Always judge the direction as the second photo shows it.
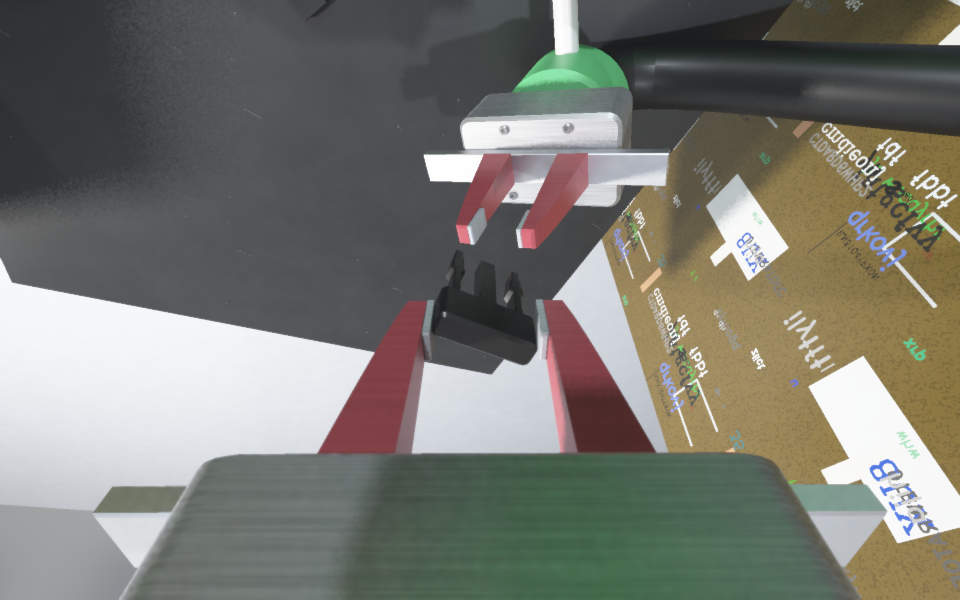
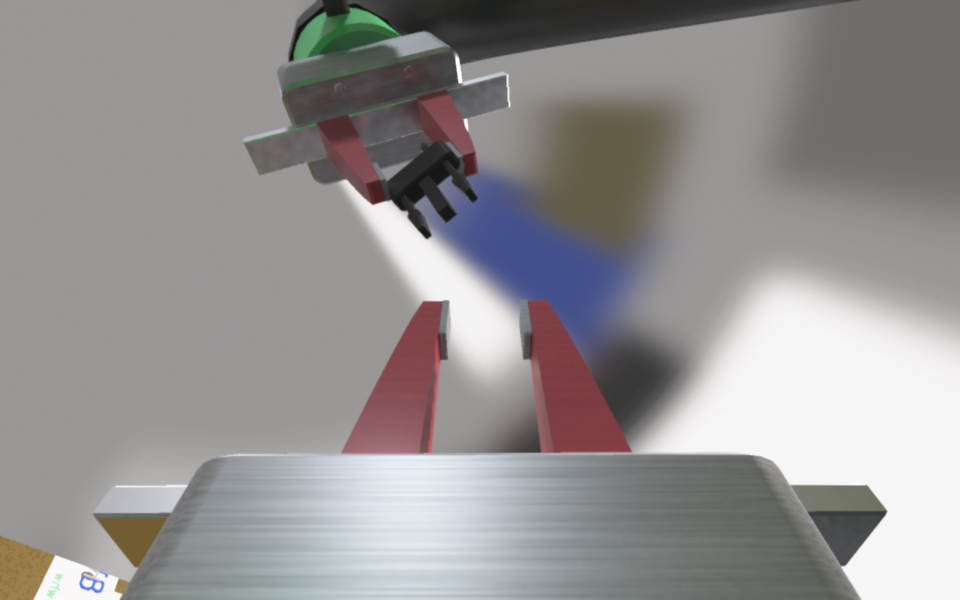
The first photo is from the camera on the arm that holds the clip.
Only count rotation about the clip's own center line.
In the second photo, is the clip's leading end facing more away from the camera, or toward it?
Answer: toward

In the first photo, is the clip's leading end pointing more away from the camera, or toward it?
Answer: away

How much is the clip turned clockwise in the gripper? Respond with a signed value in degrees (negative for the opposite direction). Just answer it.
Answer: -25

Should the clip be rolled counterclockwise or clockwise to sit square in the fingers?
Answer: clockwise
